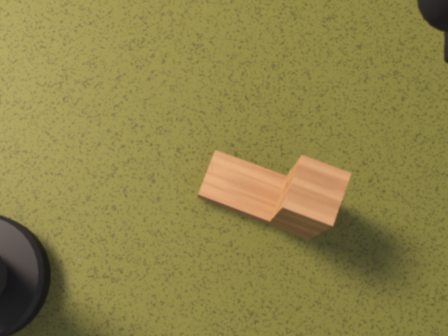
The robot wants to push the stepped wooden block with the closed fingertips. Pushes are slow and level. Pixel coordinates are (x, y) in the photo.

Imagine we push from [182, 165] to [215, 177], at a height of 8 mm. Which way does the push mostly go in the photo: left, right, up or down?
right

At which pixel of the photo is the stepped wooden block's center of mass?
[288, 197]

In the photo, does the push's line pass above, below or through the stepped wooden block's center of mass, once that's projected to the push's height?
Through it

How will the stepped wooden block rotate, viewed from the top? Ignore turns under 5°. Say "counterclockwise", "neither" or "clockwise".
neither
